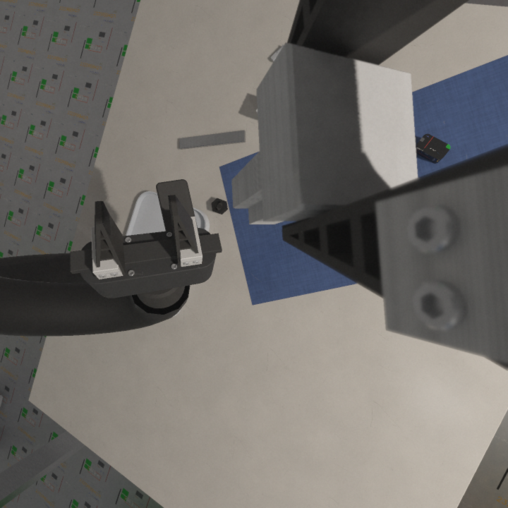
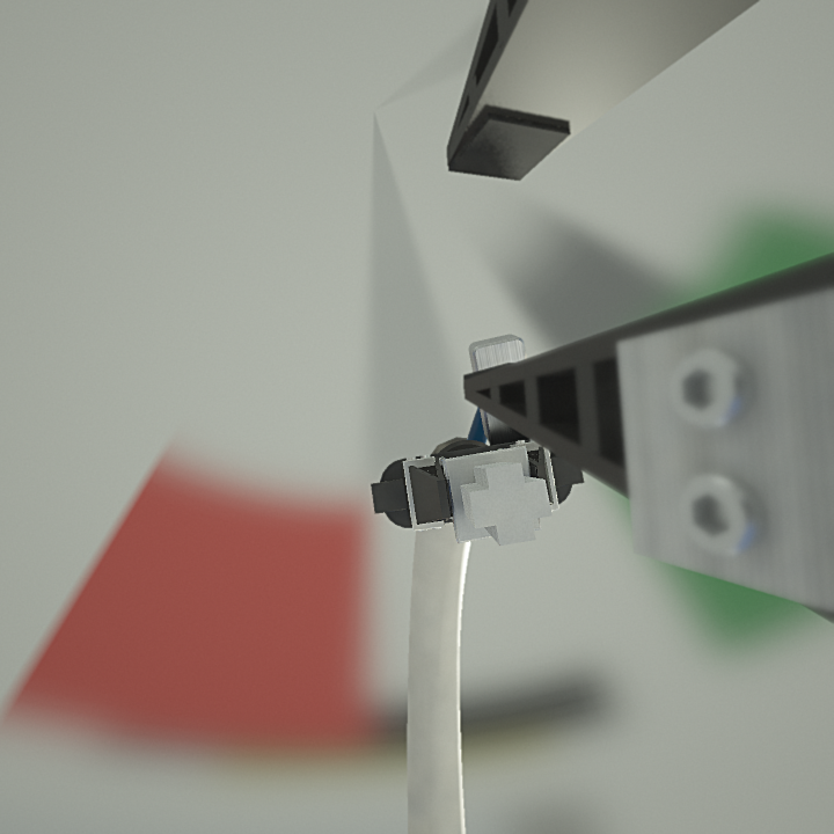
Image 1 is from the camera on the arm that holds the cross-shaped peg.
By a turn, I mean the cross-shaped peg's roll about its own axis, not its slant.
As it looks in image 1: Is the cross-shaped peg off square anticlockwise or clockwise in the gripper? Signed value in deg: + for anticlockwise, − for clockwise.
-1

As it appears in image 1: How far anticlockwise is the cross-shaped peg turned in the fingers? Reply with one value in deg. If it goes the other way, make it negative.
-1

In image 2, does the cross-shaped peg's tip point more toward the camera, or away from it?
Toward
